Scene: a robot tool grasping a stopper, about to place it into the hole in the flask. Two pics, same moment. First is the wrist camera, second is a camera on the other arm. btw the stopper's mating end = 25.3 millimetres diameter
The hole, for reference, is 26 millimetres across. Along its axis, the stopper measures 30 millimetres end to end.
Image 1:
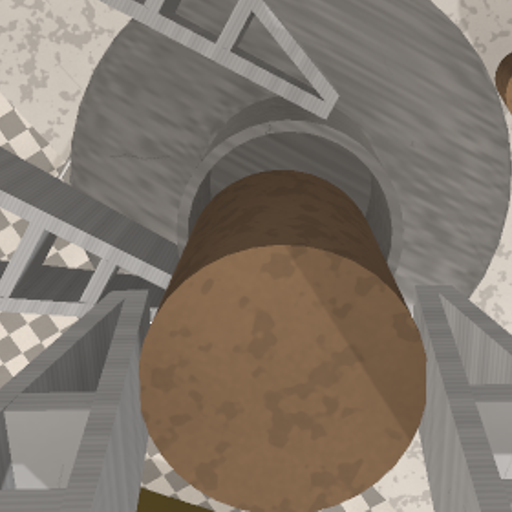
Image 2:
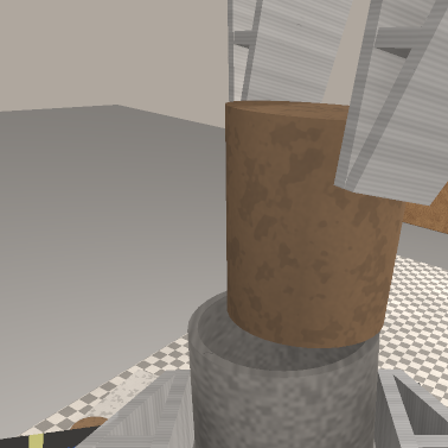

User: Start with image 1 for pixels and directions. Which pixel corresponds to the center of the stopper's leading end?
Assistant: (281, 261)

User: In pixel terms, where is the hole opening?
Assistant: (289, 232)

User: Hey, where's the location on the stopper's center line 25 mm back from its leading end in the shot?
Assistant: (282, 357)

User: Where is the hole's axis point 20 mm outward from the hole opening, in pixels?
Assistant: (289, 281)

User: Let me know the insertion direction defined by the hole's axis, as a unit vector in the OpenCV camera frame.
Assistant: [0.00, -0.07, 1.00]

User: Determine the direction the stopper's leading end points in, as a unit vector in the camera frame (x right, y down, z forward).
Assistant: [-0.02, -0.17, 0.99]

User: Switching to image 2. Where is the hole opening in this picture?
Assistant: (283, 321)

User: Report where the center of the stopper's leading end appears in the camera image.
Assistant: (305, 310)

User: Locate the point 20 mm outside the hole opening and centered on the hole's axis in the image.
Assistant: (283, 195)

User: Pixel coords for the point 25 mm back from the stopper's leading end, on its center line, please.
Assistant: (319, 145)

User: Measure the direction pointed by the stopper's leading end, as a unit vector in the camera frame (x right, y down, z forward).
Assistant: [-0.07, 0.96, 0.27]

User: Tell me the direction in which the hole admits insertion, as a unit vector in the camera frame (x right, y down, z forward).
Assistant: [0.00, 0.94, 0.33]

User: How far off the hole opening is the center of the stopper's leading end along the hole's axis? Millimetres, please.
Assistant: 1.7 mm

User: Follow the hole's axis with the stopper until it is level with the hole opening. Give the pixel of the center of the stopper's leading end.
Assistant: (305, 319)

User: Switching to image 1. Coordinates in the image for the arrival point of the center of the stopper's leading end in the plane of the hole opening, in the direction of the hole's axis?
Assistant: (281, 257)

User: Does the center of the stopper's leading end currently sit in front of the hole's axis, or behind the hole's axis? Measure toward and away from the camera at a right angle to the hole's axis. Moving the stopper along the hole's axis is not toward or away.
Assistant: behind

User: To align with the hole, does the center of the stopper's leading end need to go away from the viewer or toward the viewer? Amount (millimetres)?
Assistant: toward, 3.2 mm

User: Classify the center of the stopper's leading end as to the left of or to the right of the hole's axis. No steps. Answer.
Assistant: left

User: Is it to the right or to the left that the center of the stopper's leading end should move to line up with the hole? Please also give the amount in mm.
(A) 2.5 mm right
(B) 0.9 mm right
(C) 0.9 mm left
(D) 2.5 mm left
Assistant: B

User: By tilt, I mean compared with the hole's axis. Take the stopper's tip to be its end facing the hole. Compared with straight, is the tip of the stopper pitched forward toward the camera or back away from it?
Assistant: The tip is pitched forward toward the camera.

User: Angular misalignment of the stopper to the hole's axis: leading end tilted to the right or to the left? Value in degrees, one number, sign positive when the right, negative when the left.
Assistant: -1

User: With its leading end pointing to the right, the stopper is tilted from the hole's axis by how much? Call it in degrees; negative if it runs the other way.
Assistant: -1

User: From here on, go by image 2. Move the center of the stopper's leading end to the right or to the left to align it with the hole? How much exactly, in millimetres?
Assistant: left, 3.3 mm

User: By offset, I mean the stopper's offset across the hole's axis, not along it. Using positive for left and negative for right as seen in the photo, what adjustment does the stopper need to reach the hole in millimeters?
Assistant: +3.3 mm

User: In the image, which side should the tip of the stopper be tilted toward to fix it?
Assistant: Right

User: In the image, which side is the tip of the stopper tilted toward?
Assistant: Left
